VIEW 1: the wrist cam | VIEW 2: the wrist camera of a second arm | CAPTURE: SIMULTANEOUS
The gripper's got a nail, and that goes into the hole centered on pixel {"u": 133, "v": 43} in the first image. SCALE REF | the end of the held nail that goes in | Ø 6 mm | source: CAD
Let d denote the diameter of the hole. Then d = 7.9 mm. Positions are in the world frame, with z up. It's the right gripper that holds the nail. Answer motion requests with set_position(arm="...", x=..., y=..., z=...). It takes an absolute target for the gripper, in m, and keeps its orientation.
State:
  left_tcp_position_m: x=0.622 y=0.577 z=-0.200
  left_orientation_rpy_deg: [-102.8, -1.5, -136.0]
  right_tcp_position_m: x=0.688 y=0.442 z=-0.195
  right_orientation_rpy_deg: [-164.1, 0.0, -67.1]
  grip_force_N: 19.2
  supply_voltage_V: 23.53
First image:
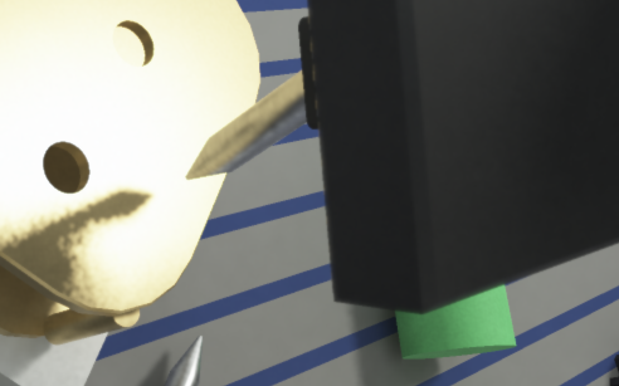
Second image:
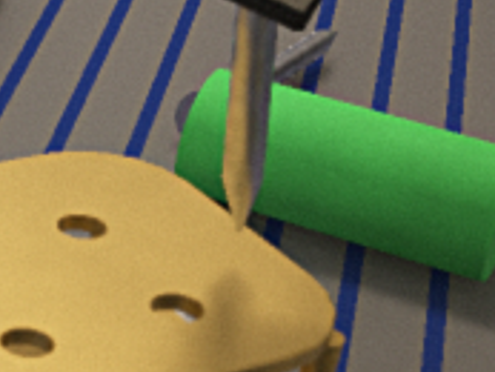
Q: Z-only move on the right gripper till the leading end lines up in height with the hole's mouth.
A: set_position(arm="right", x=0.688, y=0.442, z=-0.200)
